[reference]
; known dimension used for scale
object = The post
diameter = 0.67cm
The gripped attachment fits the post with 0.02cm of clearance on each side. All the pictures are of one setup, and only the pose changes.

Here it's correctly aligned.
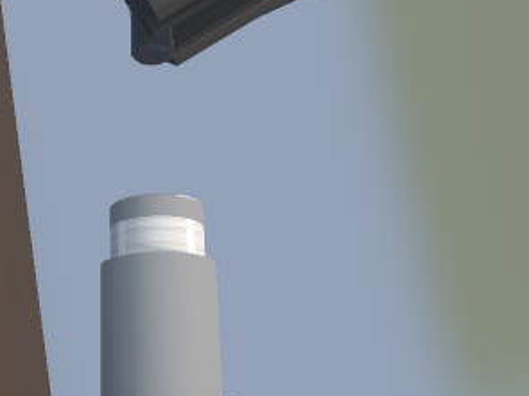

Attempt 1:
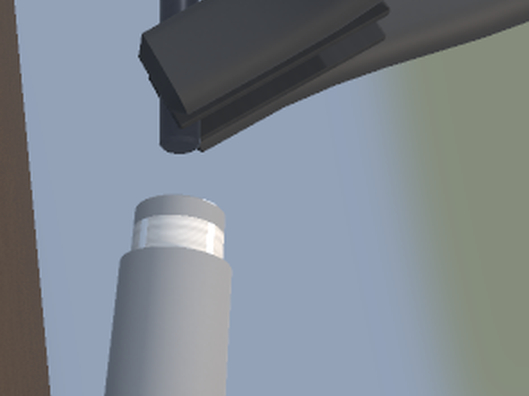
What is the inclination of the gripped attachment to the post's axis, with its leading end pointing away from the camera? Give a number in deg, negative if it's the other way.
5
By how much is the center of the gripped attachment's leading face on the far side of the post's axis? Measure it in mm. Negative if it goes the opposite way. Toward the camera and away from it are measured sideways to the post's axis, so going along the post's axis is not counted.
-2.3
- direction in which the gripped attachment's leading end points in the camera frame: [0.10, -0.89, 0.45]

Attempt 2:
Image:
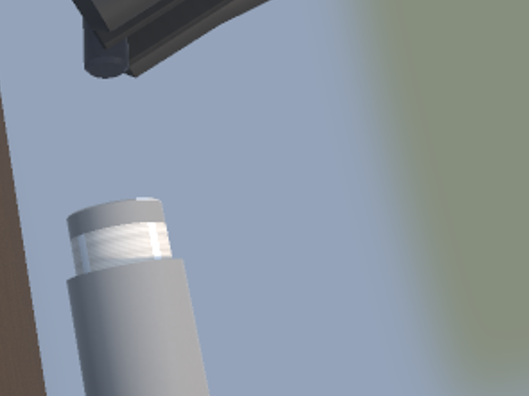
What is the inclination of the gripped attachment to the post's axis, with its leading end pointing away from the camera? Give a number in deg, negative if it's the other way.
-7
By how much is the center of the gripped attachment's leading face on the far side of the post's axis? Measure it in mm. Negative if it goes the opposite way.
3.1
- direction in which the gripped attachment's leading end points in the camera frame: [-0.18, -0.96, 0.21]

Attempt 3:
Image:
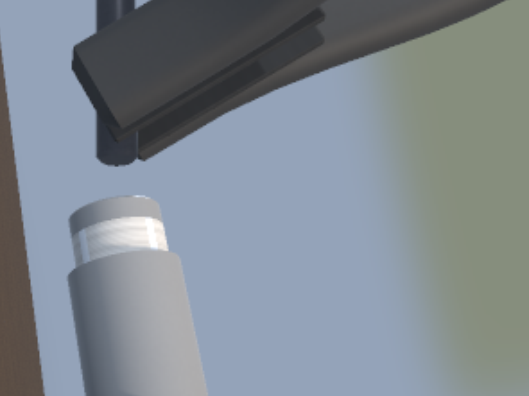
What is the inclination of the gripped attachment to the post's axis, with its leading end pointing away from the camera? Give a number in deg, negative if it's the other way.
3
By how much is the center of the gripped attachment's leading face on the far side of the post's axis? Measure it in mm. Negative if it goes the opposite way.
-3.9
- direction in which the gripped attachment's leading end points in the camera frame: [-0.17, -0.91, 0.37]

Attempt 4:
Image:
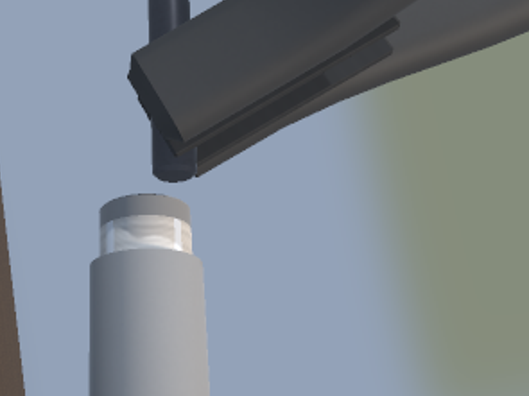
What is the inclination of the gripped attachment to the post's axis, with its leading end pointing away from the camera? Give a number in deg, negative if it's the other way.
3
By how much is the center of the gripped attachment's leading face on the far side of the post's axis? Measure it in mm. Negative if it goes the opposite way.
4.9
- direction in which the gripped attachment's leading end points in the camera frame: [-0.02, -0.91, 0.41]

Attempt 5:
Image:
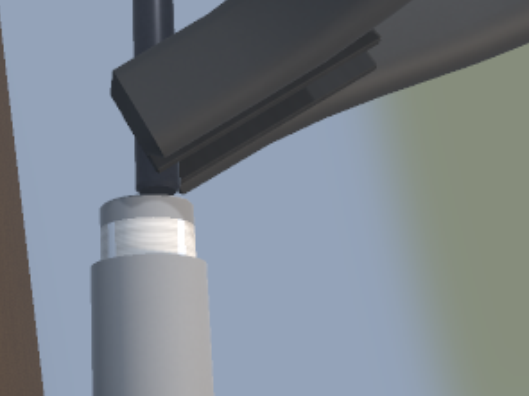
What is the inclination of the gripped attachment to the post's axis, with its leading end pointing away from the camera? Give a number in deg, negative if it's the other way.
-5
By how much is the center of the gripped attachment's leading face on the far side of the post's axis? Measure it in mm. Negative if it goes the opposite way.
0.2
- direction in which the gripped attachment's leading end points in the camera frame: [-0.03, -0.95, 0.30]

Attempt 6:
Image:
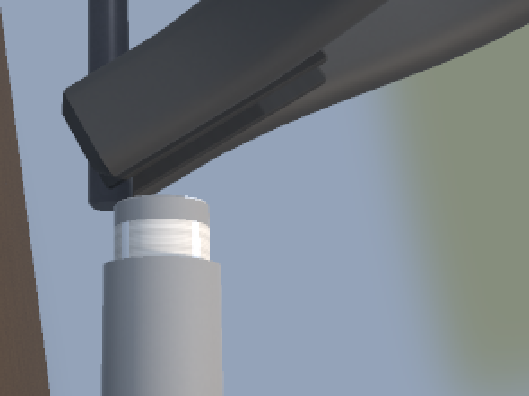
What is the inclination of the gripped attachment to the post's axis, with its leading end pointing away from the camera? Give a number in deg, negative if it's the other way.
-3
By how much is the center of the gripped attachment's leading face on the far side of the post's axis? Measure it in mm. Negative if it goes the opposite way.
-5.0
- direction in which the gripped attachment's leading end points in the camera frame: [0.01, -0.96, 0.27]

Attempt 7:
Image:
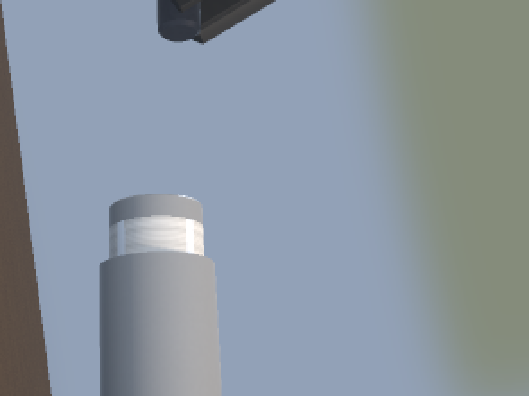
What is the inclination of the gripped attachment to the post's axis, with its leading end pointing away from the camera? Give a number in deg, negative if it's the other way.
0
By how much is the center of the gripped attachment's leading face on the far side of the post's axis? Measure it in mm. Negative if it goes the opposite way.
5.8
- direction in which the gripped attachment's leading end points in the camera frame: [-0.02, -0.94, 0.33]
